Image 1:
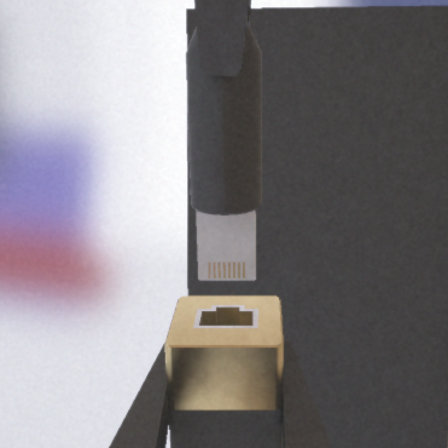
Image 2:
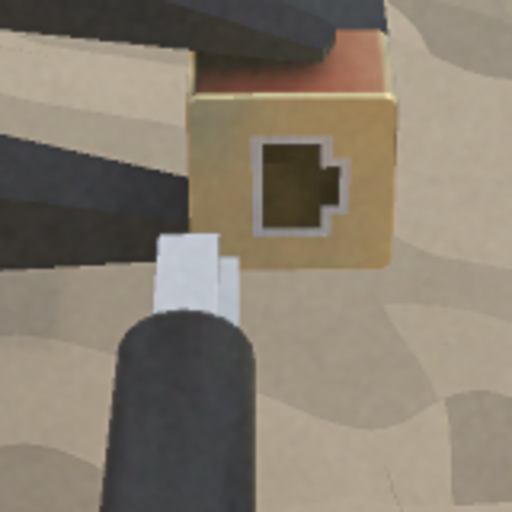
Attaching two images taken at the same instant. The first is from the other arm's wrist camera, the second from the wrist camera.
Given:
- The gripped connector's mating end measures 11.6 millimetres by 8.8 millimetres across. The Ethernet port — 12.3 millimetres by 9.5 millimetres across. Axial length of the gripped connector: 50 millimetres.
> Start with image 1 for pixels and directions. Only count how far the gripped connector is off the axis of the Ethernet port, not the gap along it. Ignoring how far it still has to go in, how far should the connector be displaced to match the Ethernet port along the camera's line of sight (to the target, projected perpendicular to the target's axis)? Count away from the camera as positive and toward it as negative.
+11.8 mm
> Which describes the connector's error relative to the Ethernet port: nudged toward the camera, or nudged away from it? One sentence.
It's nudged toward the camera.
